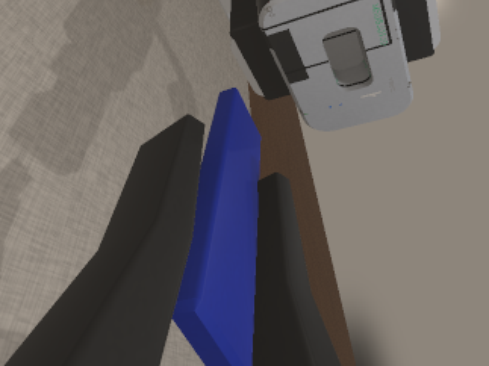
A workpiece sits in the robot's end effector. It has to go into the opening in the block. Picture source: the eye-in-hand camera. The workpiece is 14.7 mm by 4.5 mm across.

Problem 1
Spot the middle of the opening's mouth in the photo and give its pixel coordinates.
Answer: [348, 61]

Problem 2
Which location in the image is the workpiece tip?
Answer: [240, 113]

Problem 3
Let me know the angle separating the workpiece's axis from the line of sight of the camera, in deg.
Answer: 38

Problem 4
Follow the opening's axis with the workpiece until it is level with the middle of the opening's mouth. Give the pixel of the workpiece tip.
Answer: [240, 106]

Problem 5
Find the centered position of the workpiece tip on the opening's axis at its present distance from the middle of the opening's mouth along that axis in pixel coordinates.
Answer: [351, 68]

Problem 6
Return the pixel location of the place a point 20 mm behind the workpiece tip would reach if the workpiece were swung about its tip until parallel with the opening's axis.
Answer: [241, 206]

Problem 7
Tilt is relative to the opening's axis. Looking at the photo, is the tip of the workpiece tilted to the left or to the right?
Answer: To the right.

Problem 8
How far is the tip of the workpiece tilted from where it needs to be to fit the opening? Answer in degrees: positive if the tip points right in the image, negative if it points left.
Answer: +2°

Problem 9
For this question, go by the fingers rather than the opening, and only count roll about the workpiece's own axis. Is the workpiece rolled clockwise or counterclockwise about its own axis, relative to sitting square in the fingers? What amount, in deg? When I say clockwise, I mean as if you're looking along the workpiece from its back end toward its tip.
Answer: 20 deg clockwise

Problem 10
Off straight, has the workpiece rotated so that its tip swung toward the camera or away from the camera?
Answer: Away from the camera

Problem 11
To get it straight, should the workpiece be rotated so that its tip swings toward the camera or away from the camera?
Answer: Toward the camera

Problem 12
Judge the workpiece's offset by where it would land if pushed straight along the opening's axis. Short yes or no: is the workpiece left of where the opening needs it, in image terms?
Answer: Yes

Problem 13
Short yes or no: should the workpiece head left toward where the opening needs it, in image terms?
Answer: No

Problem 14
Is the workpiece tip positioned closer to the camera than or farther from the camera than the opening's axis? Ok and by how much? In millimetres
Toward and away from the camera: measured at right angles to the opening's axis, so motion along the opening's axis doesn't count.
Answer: 9.0 mm farther

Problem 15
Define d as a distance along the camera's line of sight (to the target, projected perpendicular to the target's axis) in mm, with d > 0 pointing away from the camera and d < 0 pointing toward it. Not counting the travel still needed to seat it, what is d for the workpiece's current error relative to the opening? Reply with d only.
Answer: 9.0

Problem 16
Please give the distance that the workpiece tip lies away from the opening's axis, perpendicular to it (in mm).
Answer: 26.7
